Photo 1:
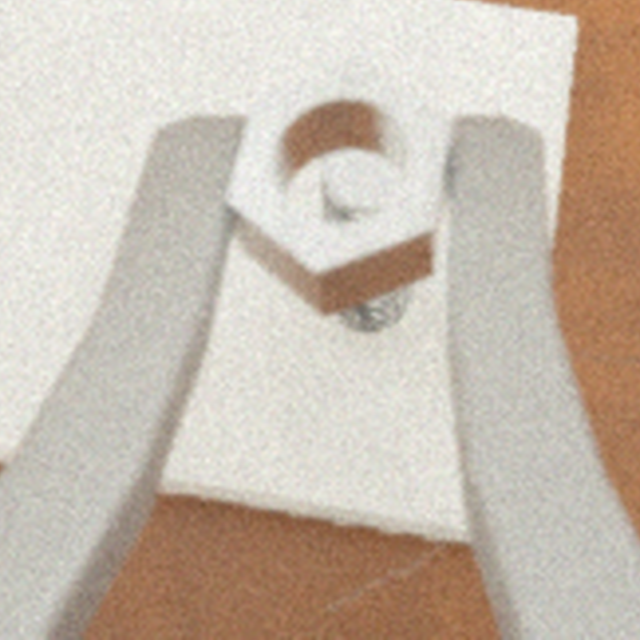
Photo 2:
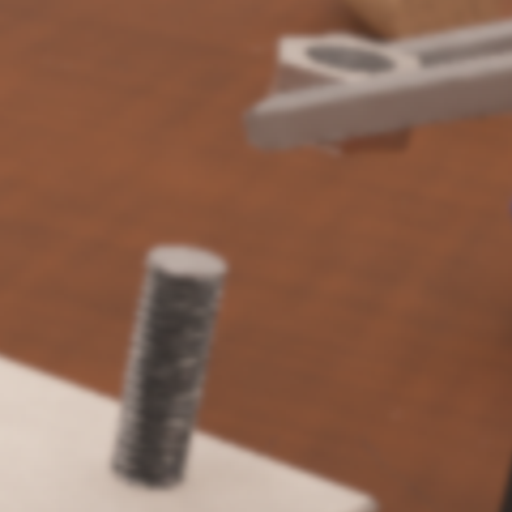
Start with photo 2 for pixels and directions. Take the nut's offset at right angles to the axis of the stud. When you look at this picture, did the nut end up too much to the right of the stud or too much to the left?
right

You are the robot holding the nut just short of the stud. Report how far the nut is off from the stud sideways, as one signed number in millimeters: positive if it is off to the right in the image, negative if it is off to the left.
+11 mm

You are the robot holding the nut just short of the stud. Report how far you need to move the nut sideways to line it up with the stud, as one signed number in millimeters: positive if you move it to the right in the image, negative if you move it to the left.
-11 mm

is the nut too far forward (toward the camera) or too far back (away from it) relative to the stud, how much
too far forward, 5 mm
